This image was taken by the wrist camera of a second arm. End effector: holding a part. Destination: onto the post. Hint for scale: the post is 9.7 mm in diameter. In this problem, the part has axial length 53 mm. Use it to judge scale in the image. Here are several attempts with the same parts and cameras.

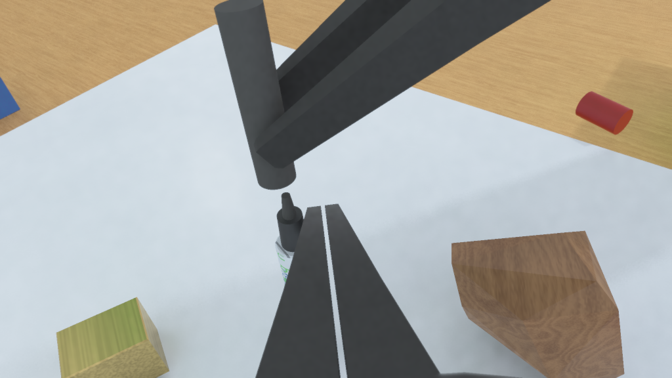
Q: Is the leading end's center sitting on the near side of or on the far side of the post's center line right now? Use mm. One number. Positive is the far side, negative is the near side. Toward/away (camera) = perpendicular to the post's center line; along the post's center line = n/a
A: -0.1
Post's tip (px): (285, 195)
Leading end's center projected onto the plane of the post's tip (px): (280, 196)

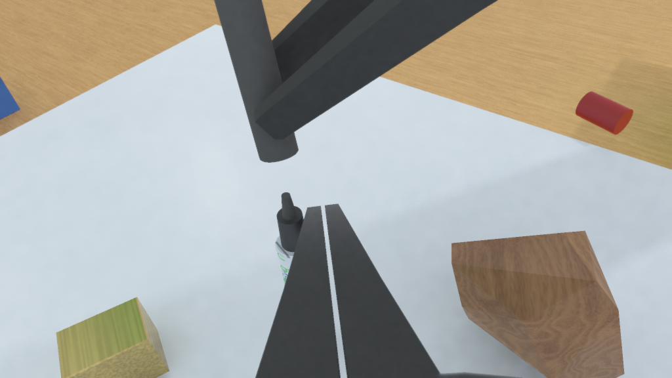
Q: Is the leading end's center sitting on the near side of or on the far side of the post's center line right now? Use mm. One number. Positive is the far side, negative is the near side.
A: +1.8
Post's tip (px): (285, 195)
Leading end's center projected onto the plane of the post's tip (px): (286, 191)

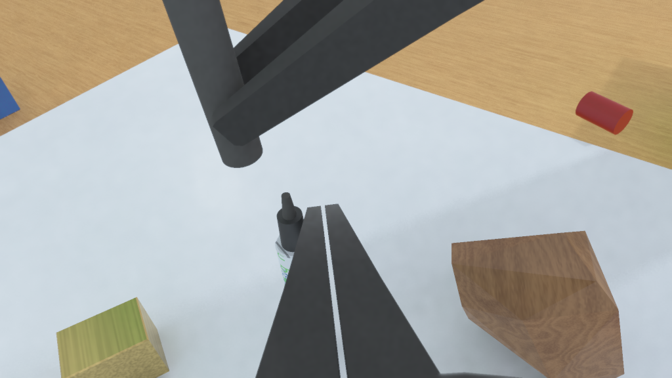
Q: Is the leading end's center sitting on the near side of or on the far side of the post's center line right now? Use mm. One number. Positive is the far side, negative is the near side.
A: -0.4
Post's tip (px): (285, 195)
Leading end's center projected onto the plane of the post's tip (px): (255, 203)

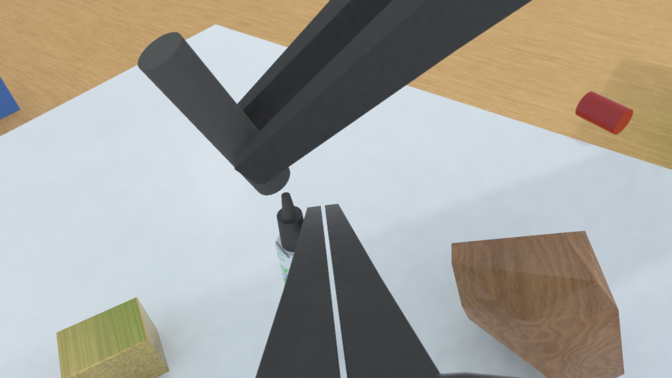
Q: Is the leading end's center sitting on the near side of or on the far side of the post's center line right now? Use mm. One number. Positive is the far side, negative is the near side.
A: -0.3
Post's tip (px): (285, 195)
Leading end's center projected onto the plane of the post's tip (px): (277, 197)

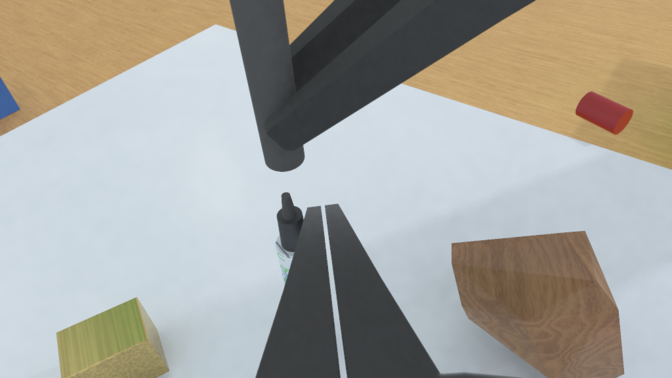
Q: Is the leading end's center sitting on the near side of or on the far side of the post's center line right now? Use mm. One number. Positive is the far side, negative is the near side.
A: +0.2
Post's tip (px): (285, 195)
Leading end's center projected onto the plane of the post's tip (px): (291, 193)

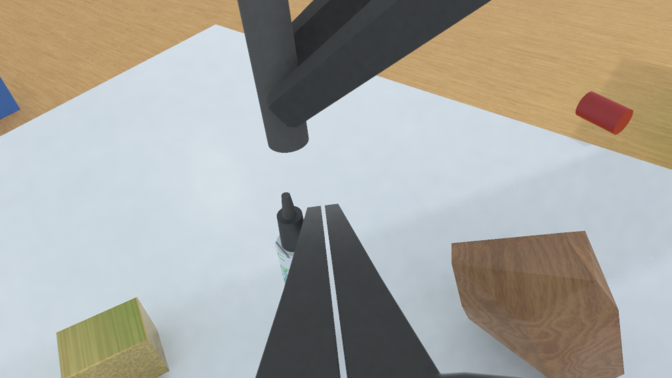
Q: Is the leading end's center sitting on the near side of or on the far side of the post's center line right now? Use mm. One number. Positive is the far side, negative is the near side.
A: +0.4
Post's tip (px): (285, 195)
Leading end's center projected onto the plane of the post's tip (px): (297, 192)

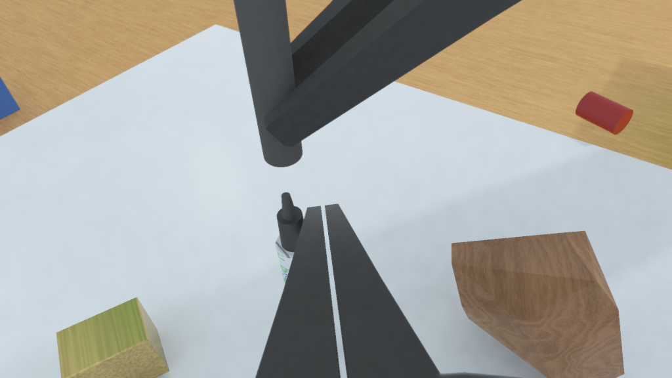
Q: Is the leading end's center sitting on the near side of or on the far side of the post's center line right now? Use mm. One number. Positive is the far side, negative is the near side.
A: +4.0
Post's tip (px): (285, 195)
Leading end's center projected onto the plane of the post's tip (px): (288, 186)

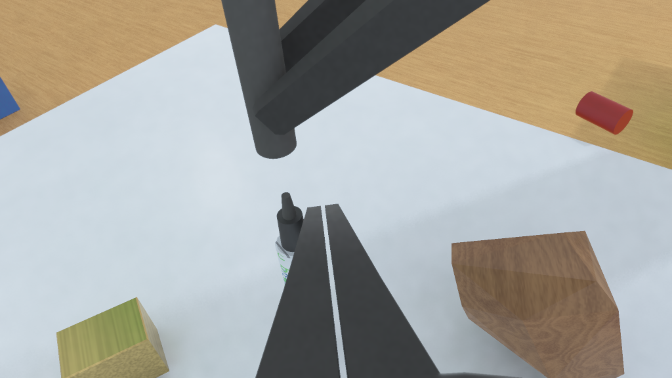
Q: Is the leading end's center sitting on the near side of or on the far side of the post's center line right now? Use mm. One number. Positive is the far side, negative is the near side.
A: 0.0
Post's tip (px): (285, 195)
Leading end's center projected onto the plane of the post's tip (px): (285, 195)
